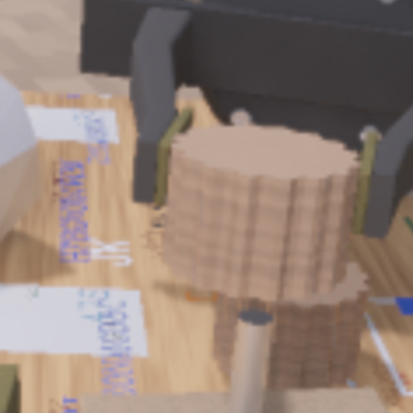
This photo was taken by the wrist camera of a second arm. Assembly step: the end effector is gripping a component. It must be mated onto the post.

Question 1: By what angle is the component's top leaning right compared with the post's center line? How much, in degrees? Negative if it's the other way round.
0
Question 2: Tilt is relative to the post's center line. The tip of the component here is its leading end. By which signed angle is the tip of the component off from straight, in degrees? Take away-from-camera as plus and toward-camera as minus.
-3°
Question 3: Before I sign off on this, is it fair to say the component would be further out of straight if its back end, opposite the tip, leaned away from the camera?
Yes
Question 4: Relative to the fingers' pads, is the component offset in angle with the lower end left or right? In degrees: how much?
0°
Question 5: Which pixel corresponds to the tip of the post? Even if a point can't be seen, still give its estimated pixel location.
(255, 317)
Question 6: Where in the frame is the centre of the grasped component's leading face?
(253, 265)
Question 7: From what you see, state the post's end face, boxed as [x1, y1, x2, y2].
[238, 309, 273, 325]
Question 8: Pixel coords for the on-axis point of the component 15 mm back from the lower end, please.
(262, 190)
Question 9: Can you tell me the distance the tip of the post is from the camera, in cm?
25.0 cm
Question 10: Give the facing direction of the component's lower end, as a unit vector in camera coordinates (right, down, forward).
[-0.08, 0.97, 0.23]
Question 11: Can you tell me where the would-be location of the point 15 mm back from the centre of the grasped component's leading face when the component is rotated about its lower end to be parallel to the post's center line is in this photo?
(261, 191)
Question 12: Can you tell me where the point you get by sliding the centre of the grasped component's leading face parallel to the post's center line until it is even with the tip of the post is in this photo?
(247, 315)
